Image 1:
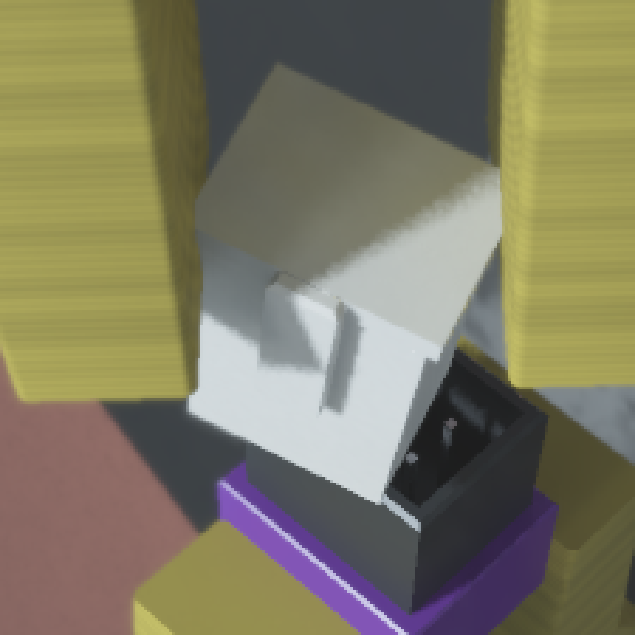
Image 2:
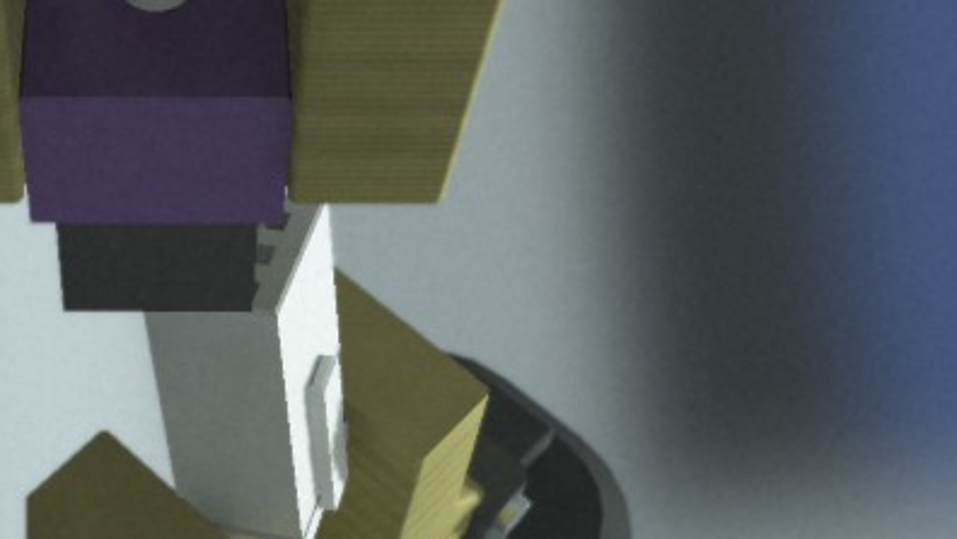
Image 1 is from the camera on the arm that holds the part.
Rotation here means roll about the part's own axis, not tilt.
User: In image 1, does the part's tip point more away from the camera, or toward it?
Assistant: away
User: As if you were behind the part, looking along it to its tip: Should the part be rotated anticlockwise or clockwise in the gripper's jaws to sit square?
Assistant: anticlockwise
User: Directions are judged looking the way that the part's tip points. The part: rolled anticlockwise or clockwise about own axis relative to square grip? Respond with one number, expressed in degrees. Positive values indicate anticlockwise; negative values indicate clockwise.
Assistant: -27.2
